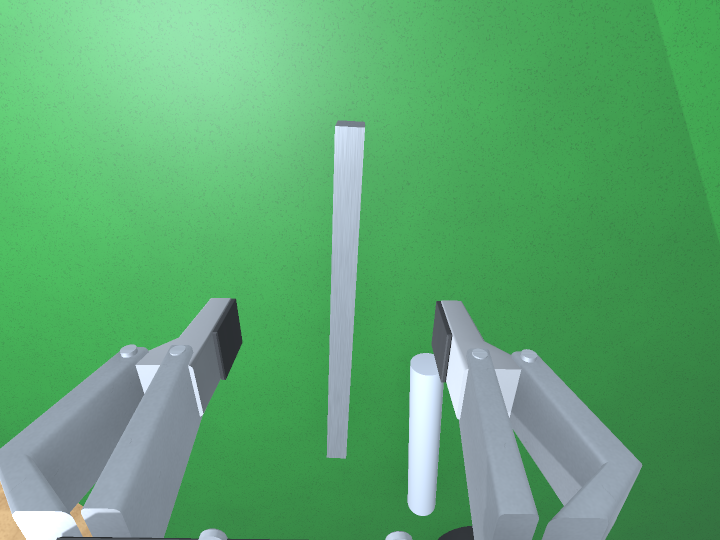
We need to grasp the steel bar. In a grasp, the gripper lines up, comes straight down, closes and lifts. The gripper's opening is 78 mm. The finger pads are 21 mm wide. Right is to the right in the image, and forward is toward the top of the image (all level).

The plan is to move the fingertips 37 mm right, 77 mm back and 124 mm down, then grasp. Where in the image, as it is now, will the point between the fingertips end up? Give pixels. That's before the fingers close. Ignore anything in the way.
(396, 314)

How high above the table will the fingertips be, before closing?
10 mm

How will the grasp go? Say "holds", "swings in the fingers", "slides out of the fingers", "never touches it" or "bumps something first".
bumps something first

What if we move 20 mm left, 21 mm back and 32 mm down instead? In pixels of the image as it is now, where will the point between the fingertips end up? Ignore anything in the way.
(300, 320)

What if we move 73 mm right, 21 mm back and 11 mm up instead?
(518, 382)
